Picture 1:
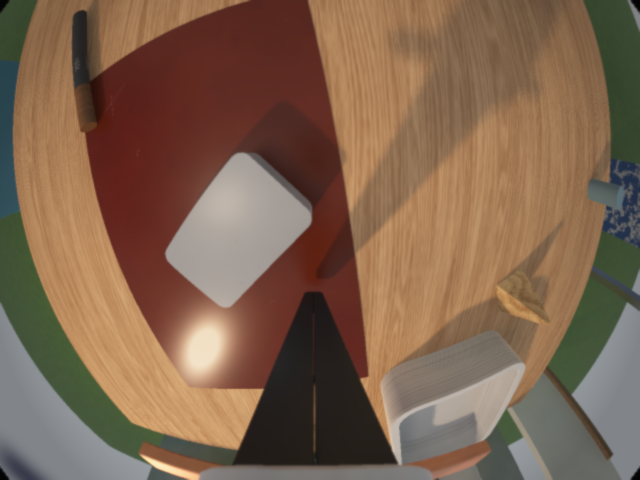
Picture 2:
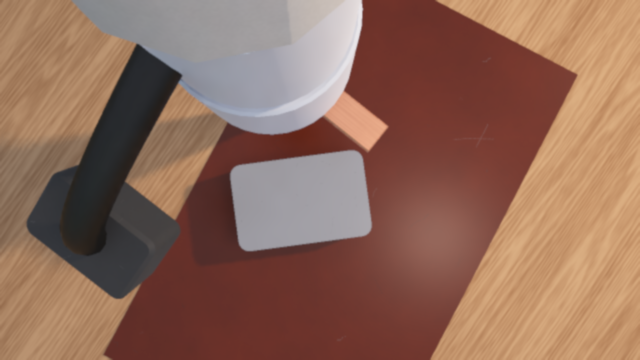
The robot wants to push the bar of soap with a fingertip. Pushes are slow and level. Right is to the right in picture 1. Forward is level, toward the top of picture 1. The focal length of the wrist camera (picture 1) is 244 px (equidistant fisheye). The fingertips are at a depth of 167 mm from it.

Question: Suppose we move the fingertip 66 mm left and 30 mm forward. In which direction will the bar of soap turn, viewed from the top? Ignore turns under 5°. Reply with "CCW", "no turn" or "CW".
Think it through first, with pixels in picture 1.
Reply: The push goes from (313, 293) to (216, 254).
In picture 1, it goes mostly left.
The center of mass is at (235, 232).
The push's line passes below the center of mass.
Pushing left, below the center of mass, turns it clockwise.
Answer: CW
